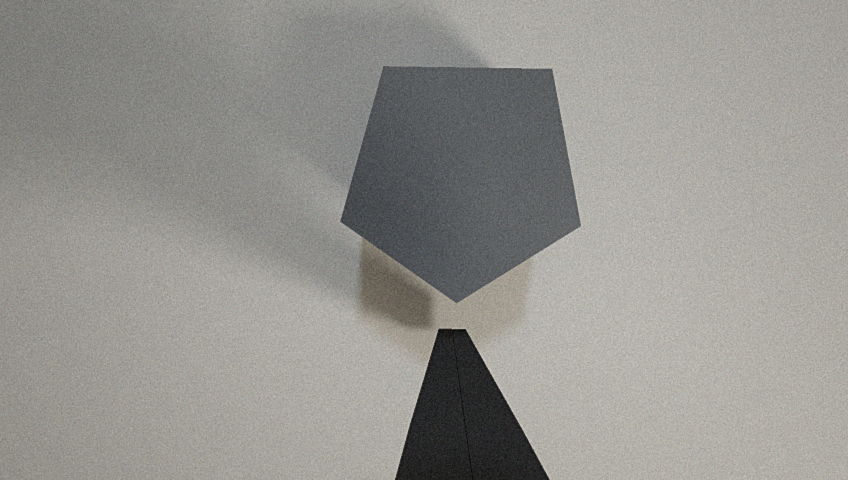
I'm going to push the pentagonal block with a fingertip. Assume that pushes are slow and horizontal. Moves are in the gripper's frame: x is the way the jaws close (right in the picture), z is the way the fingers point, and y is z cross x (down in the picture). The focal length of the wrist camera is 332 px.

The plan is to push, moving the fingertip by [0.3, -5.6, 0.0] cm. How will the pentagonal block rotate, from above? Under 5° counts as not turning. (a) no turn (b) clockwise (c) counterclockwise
a
